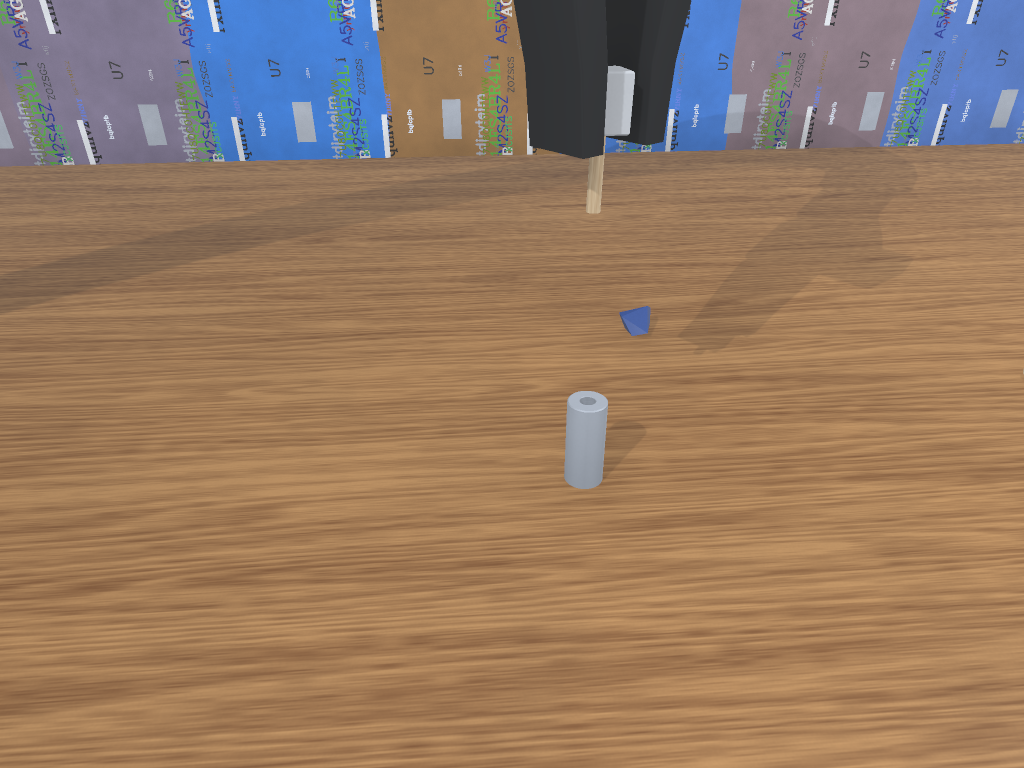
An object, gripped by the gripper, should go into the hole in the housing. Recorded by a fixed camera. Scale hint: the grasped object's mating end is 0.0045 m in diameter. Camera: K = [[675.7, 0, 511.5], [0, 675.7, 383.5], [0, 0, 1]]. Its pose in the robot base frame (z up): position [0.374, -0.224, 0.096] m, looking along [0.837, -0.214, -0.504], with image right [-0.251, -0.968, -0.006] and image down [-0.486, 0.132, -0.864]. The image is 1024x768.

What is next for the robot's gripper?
Shift the object 1.8 mm to the right and 1.5 mm nearer to the camera. Then guide it straight in.
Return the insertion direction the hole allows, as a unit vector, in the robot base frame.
[0.00, 0.00, -1.00]
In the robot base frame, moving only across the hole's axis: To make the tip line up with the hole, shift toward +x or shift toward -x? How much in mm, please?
-x, 2.1 mm
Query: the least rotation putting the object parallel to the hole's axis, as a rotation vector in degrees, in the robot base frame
[-1, 1, 0]
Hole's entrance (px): (587, 400)
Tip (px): (593, 211)
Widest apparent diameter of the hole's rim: 16 px
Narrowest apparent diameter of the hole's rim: 8 px
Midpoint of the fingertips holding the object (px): (597, 143)
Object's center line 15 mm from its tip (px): (596, 162)
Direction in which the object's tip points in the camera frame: [-0.01, 0.86, 0.52]
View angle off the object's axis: 73 deg
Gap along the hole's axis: 69.0 mm
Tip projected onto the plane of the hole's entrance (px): (582, 398)
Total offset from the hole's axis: 2.4 mm
